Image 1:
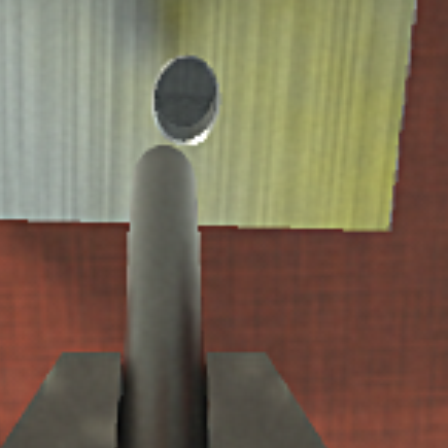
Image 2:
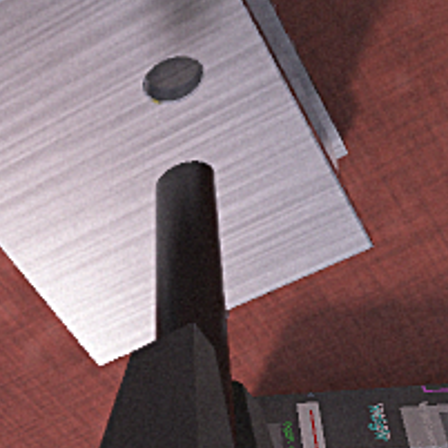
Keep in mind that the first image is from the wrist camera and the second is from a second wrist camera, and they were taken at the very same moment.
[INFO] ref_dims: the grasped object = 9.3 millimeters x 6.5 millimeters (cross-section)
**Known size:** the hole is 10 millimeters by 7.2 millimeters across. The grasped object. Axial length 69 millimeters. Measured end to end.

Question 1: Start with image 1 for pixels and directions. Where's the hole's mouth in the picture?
(185, 100)
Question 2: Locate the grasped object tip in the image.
(163, 189)
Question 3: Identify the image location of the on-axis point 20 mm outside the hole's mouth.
(190, 165)
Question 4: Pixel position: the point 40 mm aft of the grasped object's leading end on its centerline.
(163, 382)
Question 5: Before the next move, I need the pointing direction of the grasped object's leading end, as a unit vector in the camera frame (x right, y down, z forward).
[0.00, -0.50, 0.87]
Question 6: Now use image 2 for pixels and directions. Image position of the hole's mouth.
(173, 80)
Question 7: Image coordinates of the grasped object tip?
(184, 183)
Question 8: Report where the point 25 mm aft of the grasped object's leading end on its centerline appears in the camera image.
(189, 292)
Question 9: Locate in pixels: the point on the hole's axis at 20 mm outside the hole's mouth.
(174, 143)
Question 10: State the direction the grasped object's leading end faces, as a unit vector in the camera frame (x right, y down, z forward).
[-0.01, -0.66, 0.75]
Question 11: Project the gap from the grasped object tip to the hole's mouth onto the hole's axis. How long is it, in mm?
27.0 mm
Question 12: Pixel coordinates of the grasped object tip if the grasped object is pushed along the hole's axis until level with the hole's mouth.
(181, 94)
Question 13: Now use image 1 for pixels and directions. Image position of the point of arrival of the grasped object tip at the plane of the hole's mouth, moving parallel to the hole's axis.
(161, 99)
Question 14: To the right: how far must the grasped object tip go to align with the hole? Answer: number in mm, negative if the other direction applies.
2.8
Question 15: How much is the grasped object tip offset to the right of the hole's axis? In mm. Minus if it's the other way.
-2.8
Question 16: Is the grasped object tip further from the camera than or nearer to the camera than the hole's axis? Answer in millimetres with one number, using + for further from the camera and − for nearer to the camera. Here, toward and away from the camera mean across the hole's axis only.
-0.3
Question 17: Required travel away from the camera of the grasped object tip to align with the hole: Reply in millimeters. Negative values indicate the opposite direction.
0.3
